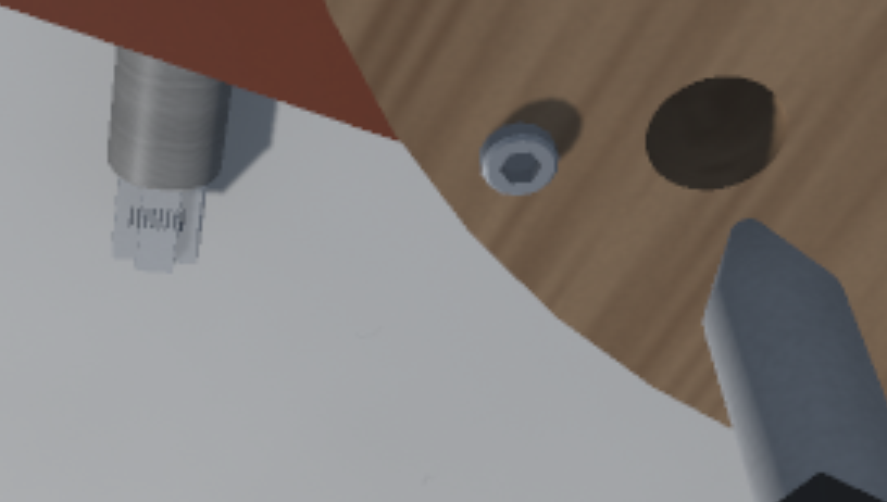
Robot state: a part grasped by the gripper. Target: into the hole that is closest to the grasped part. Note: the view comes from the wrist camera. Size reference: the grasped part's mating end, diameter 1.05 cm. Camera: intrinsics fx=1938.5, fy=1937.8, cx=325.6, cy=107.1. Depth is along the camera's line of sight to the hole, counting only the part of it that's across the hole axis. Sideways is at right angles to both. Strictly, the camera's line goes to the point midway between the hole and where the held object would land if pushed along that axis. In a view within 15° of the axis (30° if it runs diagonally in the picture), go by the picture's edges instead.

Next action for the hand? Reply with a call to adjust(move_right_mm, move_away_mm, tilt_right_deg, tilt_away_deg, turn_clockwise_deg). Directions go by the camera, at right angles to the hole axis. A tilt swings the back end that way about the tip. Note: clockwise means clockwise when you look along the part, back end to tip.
adjust(0.2, -0.3, 0, 0, 0)
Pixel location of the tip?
(747, 231)
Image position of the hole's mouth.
(716, 134)
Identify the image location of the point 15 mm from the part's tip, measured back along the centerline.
(792, 366)
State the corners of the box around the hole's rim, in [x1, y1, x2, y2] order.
[645, 76, 787, 190]
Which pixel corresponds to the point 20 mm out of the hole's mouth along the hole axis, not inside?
(773, 296)
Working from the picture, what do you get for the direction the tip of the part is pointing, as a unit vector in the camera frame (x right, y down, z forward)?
[-0.04, -0.59, 0.81]
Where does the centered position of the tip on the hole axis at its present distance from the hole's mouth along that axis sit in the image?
(749, 228)
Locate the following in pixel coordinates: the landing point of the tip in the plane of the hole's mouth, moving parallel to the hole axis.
(714, 137)
